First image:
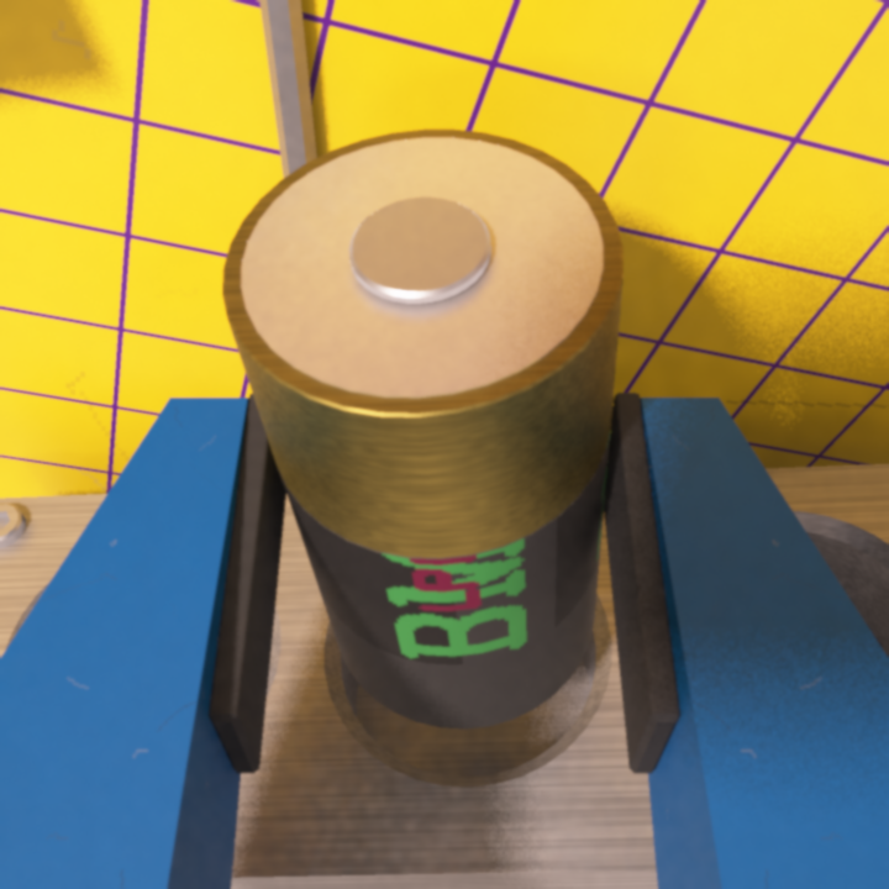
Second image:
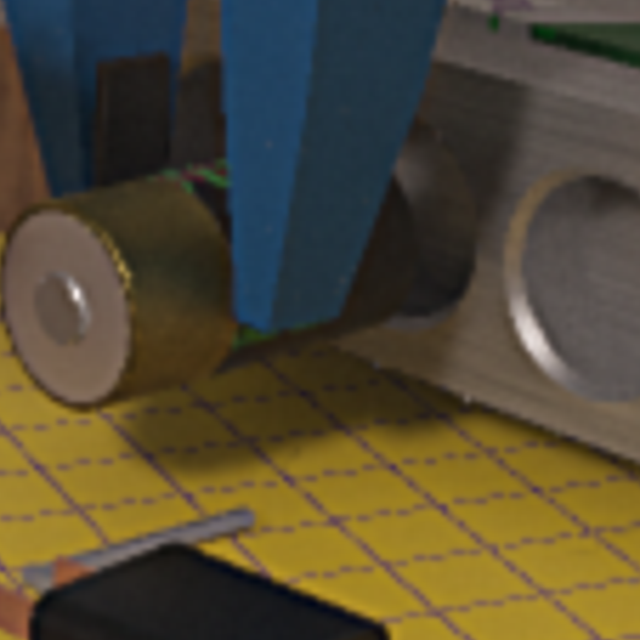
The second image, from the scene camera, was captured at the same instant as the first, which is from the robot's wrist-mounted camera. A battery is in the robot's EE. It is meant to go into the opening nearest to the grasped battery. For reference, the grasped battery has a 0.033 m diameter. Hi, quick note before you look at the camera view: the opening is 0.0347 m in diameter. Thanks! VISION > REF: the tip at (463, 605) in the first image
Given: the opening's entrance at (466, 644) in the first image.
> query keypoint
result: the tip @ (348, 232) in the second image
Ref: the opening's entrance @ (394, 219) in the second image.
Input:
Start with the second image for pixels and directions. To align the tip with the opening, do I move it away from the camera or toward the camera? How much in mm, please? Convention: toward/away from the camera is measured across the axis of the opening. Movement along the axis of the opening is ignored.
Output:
0 mm
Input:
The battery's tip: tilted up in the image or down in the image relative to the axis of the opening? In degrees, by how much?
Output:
0°
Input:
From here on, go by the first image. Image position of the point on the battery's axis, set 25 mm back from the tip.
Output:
(450, 496)
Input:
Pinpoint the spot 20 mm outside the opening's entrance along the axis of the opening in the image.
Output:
(457, 570)
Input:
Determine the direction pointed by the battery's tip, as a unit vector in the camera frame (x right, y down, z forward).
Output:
[0.07, 0.59, 0.81]
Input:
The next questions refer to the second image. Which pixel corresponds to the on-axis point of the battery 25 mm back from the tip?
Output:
(237, 261)
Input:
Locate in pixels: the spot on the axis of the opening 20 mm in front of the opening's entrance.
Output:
(309, 241)
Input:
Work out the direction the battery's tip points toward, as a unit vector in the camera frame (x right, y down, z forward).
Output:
[0.69, -0.19, 0.70]
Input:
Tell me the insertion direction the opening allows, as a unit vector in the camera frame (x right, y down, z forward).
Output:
[0.69, -0.18, 0.70]
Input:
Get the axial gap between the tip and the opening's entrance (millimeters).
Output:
11
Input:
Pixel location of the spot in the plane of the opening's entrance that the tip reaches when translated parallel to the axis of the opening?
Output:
(393, 220)
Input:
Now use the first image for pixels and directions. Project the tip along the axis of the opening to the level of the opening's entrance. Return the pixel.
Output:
(467, 642)
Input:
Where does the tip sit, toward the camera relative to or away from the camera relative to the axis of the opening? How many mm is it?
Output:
0 mm
